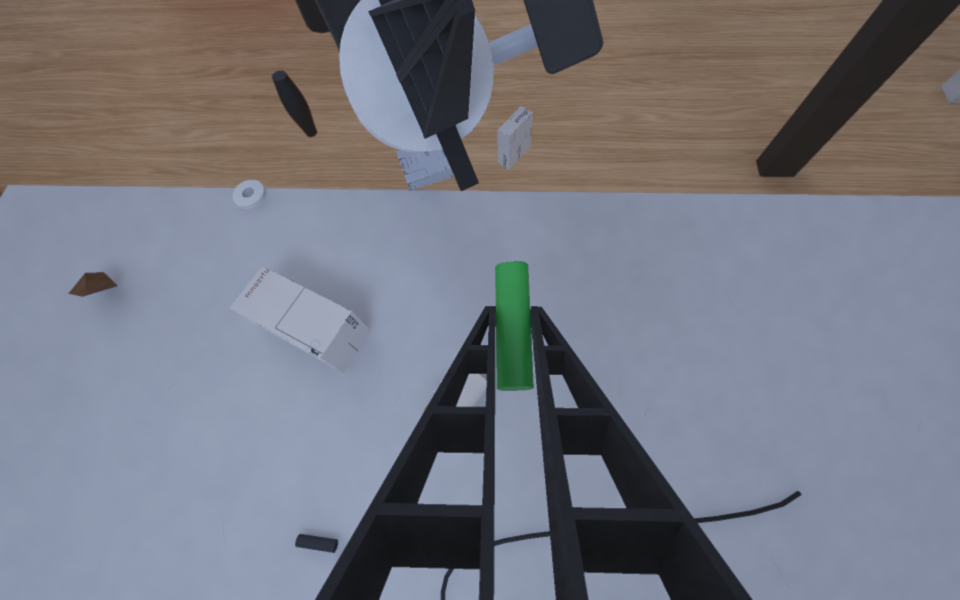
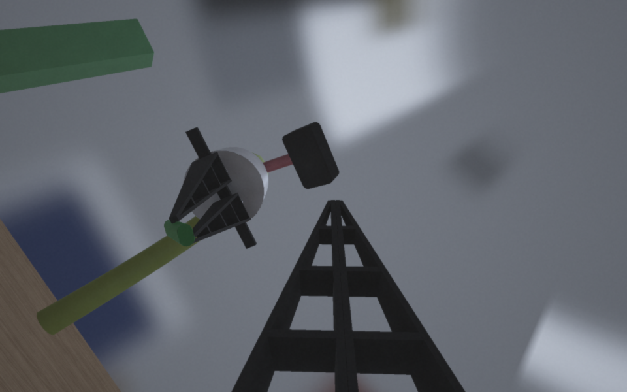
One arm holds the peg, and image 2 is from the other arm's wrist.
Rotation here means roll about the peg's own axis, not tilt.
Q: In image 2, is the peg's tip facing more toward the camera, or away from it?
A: Toward

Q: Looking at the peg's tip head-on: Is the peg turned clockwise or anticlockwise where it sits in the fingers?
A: Clockwise
